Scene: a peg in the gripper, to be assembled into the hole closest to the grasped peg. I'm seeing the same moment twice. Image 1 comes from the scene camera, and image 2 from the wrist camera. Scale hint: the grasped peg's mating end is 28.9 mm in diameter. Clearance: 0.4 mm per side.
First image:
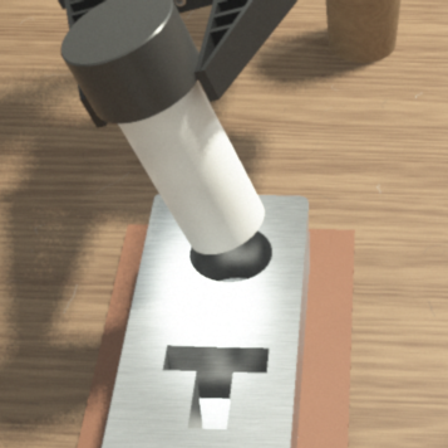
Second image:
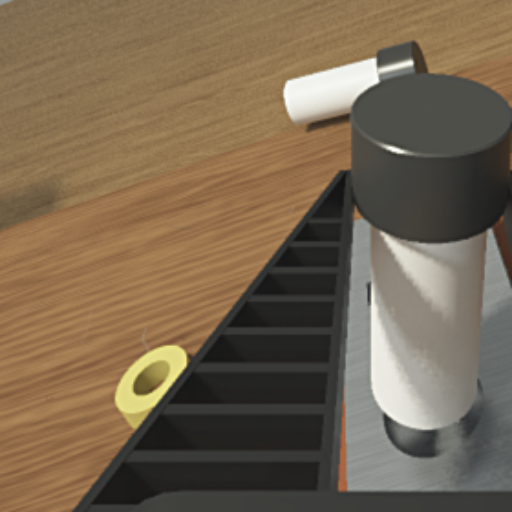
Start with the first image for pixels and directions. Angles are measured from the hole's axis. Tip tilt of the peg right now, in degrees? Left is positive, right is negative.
-19°
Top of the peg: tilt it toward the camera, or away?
Toward
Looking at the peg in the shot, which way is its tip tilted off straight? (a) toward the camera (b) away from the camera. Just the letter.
a
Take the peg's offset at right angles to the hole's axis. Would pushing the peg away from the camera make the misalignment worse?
Yes
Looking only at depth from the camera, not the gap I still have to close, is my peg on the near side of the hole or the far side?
It's on the far side.
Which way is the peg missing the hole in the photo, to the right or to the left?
It's missing it to the left.
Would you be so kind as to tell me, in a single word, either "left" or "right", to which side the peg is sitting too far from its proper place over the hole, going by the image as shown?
left
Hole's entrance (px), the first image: [230, 253]
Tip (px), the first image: [225, 224]
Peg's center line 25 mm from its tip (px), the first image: [196, 171]
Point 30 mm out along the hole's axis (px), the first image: [225, 189]
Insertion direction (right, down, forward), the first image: [0.01, 0.69, 0.72]
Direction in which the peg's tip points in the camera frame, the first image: [0.34, 0.67, 0.66]
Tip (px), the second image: [424, 380]
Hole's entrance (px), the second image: [432, 405]
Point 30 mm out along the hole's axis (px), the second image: [398, 330]
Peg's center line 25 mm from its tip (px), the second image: [426, 309]
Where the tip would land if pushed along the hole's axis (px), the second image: [437, 409]
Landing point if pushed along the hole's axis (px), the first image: [228, 249]
